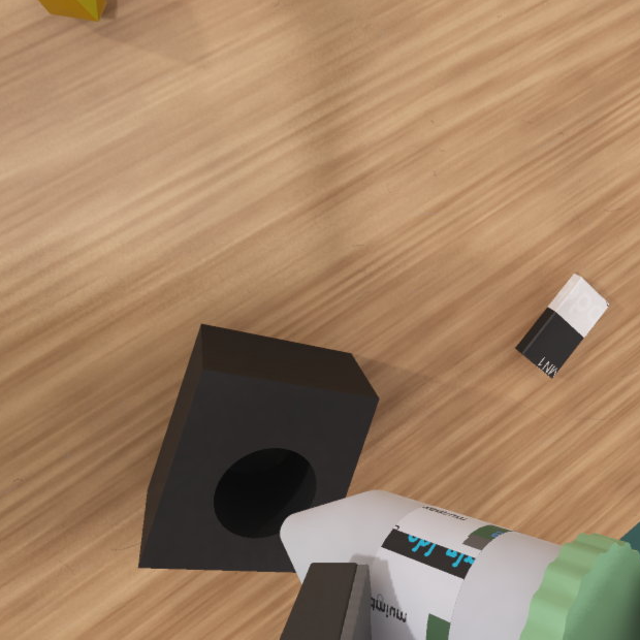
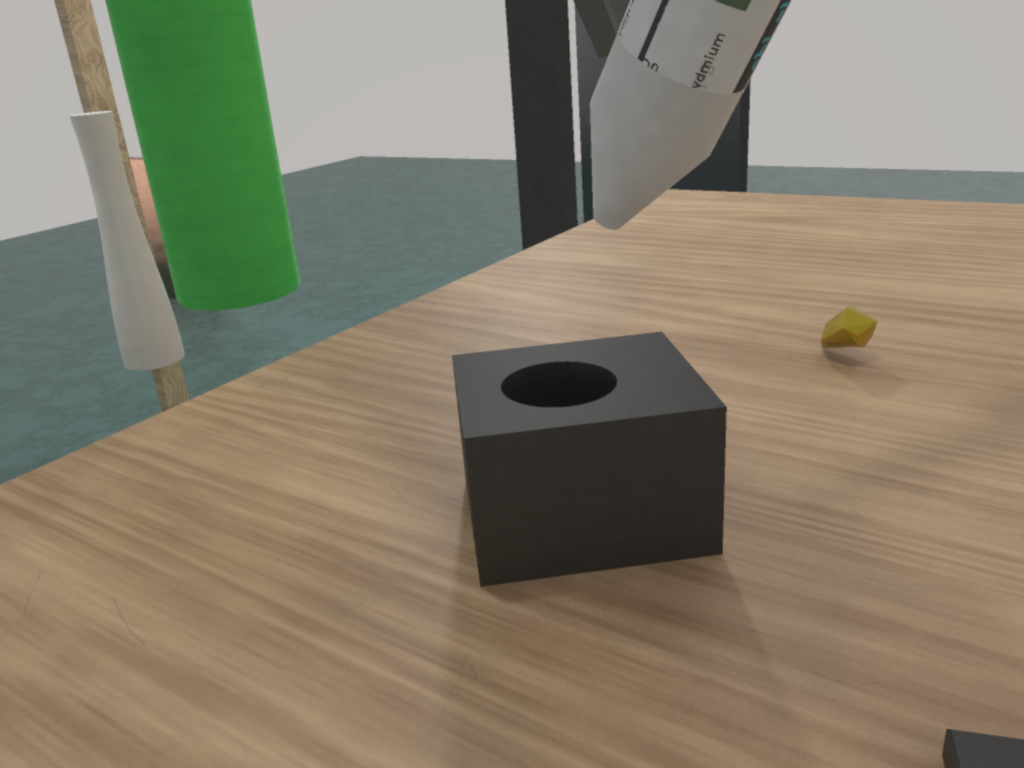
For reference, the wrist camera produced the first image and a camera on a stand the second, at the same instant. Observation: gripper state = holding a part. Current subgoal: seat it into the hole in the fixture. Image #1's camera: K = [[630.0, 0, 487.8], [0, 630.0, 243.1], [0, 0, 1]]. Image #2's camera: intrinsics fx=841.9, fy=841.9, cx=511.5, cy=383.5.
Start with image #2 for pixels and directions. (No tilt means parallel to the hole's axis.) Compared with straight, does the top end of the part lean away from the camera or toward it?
toward
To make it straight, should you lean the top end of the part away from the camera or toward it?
away
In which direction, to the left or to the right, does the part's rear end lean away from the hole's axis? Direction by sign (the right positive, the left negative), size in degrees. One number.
23
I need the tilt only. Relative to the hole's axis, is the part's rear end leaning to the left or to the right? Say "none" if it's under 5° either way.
right
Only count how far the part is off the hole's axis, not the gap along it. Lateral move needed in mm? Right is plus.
-13.3 mm
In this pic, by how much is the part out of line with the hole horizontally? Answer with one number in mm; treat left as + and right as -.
-13.3 mm
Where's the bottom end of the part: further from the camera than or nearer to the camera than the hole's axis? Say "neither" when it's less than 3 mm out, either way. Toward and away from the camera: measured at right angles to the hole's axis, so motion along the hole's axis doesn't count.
further
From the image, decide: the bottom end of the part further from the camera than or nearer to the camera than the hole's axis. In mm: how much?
further, 4.5 mm
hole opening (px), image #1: (266, 493)
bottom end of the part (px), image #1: (292, 528)
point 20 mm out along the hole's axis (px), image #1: (274, 535)
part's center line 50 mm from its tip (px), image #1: (453, 595)
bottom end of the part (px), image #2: (607, 220)
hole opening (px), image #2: (558, 383)
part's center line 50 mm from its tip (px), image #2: (704, 10)
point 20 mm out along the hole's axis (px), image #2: (554, 305)
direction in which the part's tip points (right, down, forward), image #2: [-0.30, 0.68, 0.67]
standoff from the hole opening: 38.6 mm
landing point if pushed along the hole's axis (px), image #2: (612, 373)
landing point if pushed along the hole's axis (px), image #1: (274, 448)
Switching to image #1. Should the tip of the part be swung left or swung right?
It should be swung right.
